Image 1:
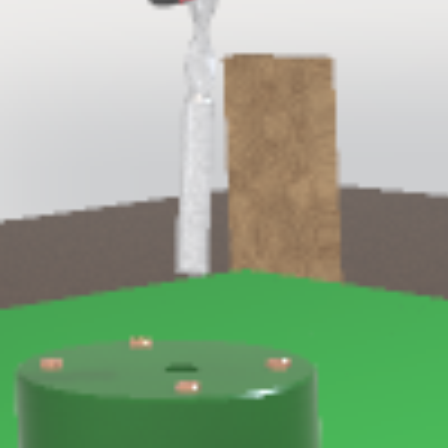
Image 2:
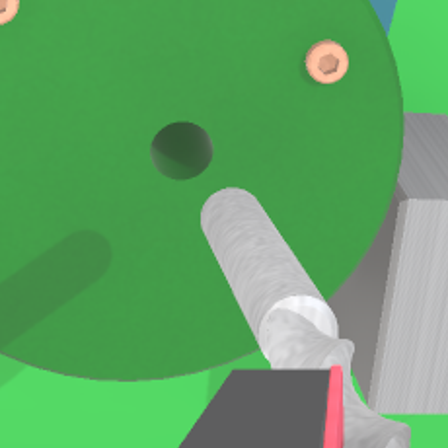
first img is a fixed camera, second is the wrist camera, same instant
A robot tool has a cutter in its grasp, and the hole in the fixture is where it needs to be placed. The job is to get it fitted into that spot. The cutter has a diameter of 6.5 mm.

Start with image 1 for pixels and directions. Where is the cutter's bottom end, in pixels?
(191, 274)
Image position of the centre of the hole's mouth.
(182, 368)
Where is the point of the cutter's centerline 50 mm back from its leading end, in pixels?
(201, 40)
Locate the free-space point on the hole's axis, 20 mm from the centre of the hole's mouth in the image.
(178, 276)
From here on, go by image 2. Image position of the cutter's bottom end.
(230, 216)
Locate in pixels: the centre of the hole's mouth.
(181, 151)
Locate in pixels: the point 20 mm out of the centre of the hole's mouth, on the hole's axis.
(204, 223)
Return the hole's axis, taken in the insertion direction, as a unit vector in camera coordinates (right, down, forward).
[-0.25, -0.47, 0.84]
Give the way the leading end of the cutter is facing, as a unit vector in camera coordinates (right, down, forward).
[-0.26, -0.32, 0.91]
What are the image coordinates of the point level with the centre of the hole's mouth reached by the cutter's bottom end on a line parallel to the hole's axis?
(204, 143)
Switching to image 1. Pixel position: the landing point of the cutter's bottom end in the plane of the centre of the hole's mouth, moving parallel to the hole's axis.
(195, 369)
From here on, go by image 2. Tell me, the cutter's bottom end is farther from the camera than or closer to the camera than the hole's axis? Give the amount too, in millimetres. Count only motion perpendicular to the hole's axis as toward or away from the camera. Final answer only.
Closer, 0.1 mm
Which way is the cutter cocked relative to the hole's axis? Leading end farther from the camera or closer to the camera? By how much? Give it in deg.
Farther, 10°
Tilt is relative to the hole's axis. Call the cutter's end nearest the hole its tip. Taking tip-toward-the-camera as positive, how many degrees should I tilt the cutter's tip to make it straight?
10 degrees
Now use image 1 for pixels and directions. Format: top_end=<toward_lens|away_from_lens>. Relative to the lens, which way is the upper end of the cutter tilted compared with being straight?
top_end=away_from_lens
